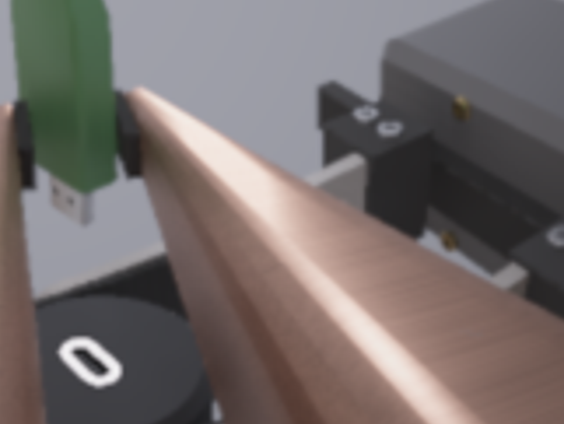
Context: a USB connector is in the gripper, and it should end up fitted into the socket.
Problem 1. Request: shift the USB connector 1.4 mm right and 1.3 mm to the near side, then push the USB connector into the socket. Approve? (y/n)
No. Twist the USB connector 2 degrees clockwise, as seen from its tail end. Then make that move, and slide it straight in.
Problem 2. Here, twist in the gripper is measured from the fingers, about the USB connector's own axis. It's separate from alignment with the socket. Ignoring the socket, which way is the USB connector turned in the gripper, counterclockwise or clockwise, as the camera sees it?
It's turned counterclockwise in the gripper.
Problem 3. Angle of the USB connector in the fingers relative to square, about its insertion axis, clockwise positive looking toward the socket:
-29°
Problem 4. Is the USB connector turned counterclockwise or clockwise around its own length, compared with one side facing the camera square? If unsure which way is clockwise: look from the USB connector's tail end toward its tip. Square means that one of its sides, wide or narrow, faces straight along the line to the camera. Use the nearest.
Counterclockwise
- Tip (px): (72, 213)
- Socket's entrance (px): (90, 361)
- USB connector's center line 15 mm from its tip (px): (65, 115)
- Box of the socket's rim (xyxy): [69, 344, 112, 378]
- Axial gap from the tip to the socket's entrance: 26.4 mm
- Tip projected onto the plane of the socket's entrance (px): (80, 356)
